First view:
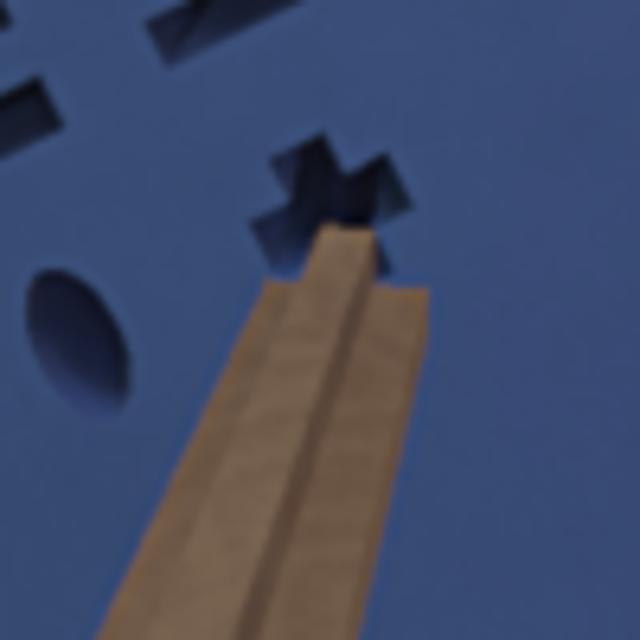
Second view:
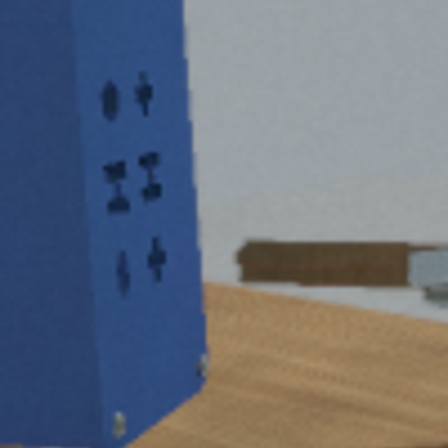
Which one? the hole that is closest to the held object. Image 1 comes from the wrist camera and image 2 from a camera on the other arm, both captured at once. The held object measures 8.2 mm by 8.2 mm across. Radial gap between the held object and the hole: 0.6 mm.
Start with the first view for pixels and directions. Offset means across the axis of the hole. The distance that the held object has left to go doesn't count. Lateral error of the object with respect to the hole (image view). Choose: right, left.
Right
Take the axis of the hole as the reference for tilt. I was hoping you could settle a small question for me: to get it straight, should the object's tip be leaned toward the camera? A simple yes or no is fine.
No
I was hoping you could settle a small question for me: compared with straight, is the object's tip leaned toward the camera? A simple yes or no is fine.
Yes
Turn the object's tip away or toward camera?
away
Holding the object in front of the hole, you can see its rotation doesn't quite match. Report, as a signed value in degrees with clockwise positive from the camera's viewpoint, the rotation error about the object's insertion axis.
+28 degrees
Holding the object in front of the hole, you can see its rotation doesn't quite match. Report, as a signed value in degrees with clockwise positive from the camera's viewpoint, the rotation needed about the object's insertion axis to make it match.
-28 degrees
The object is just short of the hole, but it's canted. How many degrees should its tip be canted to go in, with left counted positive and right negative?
+4°
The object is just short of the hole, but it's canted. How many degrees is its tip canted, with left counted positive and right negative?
-4°
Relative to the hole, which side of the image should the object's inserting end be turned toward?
Left
